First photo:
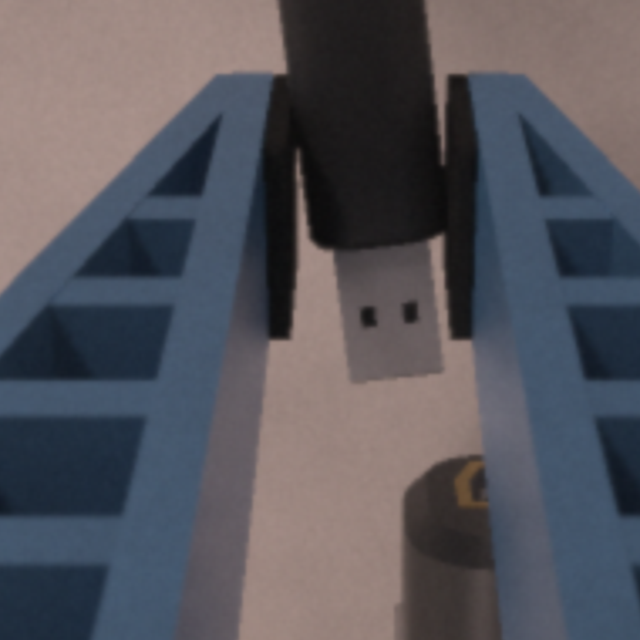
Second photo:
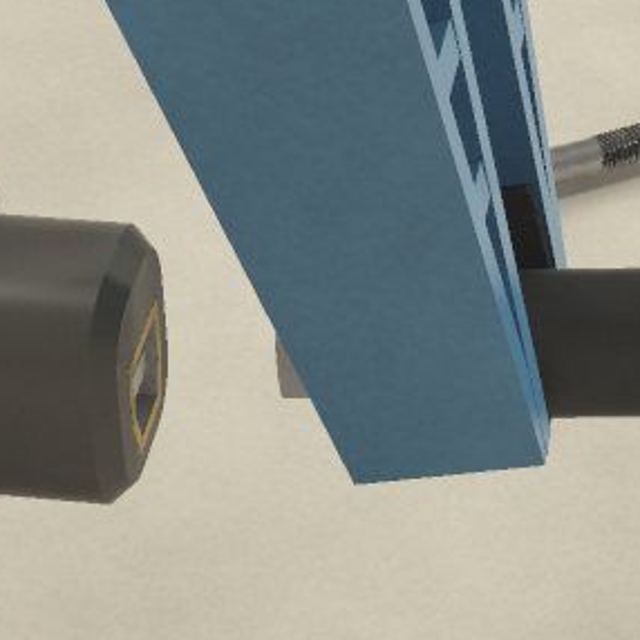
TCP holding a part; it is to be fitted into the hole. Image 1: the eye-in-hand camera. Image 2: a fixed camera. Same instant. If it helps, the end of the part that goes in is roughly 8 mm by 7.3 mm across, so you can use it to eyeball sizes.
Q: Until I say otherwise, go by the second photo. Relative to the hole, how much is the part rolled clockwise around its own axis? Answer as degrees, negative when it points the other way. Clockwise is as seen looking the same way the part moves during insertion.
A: 1.0
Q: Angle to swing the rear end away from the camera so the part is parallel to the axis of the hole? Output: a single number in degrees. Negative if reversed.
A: -4.2
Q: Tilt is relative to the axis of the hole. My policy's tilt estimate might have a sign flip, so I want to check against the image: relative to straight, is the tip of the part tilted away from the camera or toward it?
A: The tip is tilted toward the camera.
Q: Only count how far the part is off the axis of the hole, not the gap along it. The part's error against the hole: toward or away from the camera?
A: Away
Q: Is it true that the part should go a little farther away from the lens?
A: No
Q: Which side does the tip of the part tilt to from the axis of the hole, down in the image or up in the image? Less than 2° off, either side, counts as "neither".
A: down
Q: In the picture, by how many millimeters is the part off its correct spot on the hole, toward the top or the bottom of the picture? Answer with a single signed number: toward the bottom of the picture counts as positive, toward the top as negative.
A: -4 mm
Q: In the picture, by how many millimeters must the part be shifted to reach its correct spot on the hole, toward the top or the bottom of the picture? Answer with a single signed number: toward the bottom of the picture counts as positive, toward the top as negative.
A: +4 mm
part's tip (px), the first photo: (396, 364)
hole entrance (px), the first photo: (519, 484)
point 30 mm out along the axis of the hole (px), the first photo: (524, 138)
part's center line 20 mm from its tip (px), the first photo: (368, 138)
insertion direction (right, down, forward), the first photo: [0.00, 0.98, 0.20]
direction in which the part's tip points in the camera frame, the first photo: [0.12, 0.97, 0.23]
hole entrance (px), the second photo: (146, 380)
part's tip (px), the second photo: (280, 347)
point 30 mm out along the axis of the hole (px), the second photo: (492, 408)
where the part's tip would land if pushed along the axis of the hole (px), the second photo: (174, 339)
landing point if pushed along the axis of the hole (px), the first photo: (396, 471)
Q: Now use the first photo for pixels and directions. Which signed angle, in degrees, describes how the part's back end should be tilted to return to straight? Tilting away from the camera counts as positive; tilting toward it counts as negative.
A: +2.1°
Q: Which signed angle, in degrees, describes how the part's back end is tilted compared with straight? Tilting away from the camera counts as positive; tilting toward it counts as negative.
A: -2.1°
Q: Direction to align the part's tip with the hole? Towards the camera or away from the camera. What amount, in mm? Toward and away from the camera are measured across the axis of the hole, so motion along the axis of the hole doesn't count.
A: 2 mm towards
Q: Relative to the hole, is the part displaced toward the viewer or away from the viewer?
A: Away from the viewer
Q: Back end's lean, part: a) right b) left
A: b
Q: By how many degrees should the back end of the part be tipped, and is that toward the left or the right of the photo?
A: 6.5°, toward the right.
